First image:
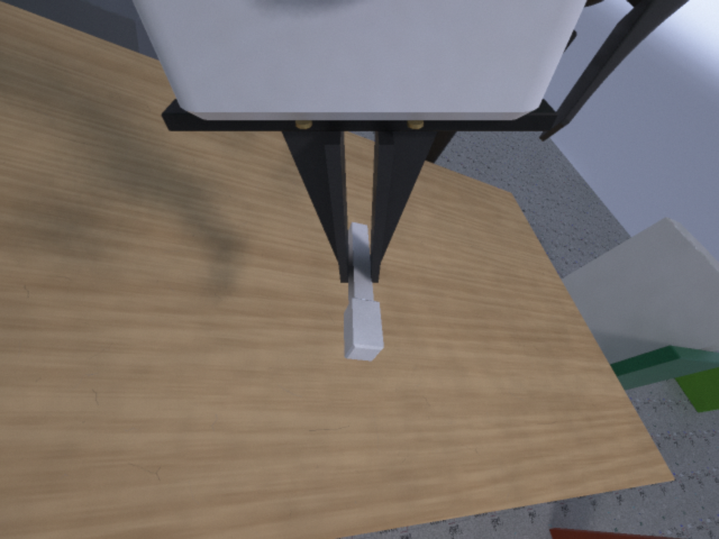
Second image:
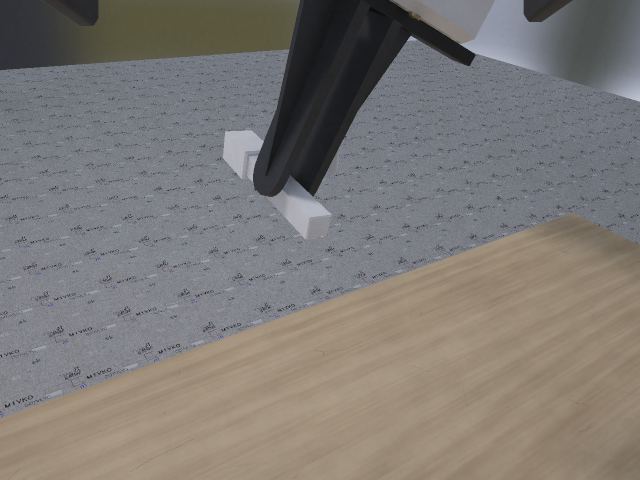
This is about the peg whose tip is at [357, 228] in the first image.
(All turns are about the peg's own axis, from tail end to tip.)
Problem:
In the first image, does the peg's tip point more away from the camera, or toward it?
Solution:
away
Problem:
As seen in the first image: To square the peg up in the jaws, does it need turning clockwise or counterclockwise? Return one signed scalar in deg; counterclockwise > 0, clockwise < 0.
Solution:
18.7
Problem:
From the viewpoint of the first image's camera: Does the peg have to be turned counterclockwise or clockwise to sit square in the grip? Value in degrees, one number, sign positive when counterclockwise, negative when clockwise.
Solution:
18.7
